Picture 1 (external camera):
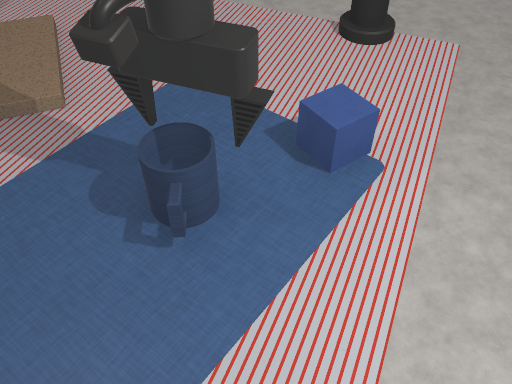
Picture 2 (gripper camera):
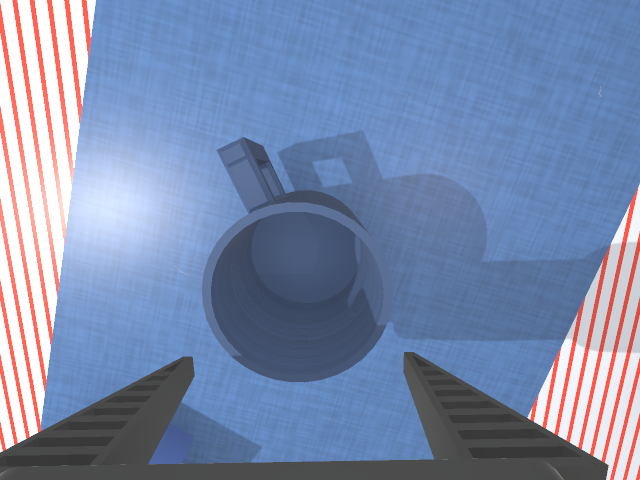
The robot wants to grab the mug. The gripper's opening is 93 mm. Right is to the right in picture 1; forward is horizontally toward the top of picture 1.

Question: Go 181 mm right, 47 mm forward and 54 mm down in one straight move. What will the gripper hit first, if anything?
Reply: The plastic cube
